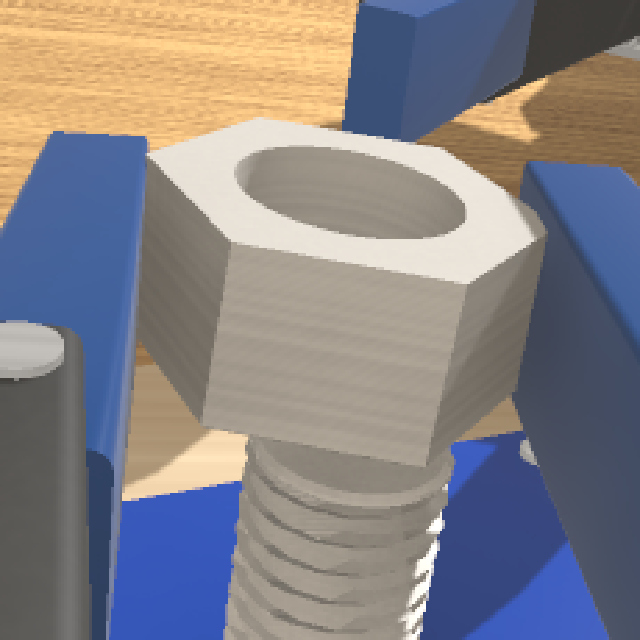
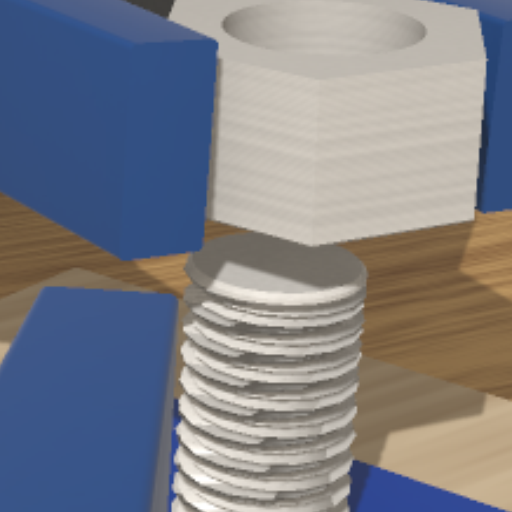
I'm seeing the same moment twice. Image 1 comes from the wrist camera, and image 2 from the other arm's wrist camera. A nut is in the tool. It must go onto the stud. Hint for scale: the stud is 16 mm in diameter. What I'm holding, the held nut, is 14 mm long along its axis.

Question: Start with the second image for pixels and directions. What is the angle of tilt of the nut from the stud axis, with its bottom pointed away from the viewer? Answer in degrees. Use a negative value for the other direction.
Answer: 2.3
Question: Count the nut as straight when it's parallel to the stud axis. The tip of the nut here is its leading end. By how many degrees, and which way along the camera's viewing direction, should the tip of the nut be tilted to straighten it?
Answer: 2.3° toward the camera
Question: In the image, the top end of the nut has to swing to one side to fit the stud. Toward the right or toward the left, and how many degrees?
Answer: Toward the right, 1.8°
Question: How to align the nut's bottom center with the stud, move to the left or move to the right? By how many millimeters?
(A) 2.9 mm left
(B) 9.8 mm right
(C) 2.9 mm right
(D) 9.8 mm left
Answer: A
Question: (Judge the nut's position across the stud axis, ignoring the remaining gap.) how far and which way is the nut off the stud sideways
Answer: 2.9 mm right
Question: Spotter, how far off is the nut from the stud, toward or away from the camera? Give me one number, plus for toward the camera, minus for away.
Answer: -2.0 mm
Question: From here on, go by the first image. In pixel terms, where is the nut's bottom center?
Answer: (316, 357)
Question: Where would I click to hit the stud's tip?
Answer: (351, 436)
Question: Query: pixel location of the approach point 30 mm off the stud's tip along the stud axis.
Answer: (410, 61)
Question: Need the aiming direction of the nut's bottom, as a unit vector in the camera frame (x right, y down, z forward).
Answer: [-0.14, 0.93, 0.33]
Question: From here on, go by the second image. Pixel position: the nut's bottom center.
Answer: (317, 183)
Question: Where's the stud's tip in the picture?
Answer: (277, 261)
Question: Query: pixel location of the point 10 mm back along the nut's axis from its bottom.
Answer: (322, 69)
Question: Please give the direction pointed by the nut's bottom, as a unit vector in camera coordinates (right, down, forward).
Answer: [-0.03, 0.92, 0.40]
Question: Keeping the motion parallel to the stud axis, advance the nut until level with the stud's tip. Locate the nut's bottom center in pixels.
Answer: (311, 255)
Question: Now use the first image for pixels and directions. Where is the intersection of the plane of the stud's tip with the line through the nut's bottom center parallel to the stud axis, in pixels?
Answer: (306, 432)
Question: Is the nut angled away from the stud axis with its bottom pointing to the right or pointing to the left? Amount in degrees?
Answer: Left, 2.6°
